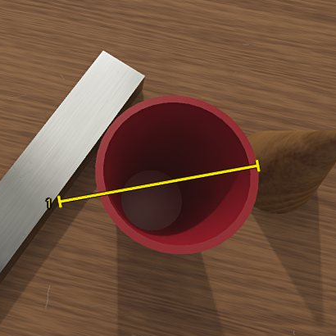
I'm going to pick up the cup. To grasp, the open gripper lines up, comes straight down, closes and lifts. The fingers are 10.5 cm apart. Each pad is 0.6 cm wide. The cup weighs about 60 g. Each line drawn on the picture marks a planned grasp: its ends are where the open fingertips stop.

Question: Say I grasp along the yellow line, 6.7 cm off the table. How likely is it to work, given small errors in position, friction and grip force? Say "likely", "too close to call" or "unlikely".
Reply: likely
